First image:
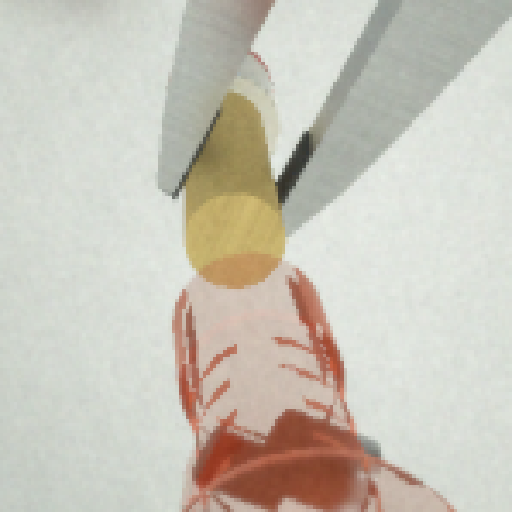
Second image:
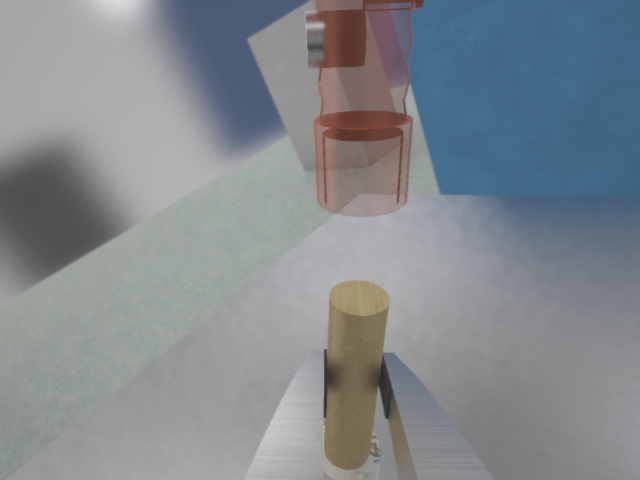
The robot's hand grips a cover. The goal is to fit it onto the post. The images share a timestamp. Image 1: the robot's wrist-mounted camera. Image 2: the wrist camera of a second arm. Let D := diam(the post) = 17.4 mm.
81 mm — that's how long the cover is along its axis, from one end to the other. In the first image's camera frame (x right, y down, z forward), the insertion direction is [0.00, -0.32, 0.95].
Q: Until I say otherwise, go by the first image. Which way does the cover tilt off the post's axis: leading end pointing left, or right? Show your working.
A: Leading end at (248, 322)
30 mm back along its center line: (271, 423)
If it were straight, that would be at (258, 419)
The difference has a component of 12.1 px right
At about 7.82 px/mm, that's 12.1 / 7.82 = 1.5 mm
Its tail end leans asin(1.5 / 30) = 3° that way, so its leading end points left
=> Left
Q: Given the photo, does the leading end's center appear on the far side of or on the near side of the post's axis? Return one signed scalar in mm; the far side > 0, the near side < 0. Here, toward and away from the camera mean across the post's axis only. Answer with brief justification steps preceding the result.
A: The first image: leading end at (248, 322), post at (235, 241)
The second image: leading end at (361, 199), post at (359, 296)
Let g be the gap along the axis, d the offset away from the first image's camera, and s the offset to the right in the first image
s ≈ 0.7 mm
In the first image it looks 12.1 mm out along the axis: 0.36 g + 0.93 d = 12.1
In the second image it looks 24.7 mm out along the axis: 0.81 g + 0.46 d - 0.36 s = 24.7
Solving: g = 30.0 mm, d = 1.4 mm
=> 1.4
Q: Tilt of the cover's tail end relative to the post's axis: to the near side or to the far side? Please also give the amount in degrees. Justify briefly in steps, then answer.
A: Leading end at (248, 322)
30 mm back along its center line: (271, 423)
If it were straight, that would be at (258, 419)
The difference has a component of 5.4 px to the far side
At about 6.95 px/mm, that's 5.4 / 6.95 = 0.8 mm
Its tail end leans asin(0.8 / 30) = 2° that way, so its leading end points to the near side
=> Far side, 2°
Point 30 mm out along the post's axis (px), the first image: (242, 313)
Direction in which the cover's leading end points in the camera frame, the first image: [-0.05, -0.34, 0.94]
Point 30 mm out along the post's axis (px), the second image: (367, 199)
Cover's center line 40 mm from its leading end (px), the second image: (364, 16)
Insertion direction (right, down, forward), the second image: [-0.02, 0.88, 0.48]
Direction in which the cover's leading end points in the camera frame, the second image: [0.04, 0.88, 0.48]
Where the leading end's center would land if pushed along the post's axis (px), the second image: (354, 294)
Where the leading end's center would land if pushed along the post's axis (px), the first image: (240, 249)
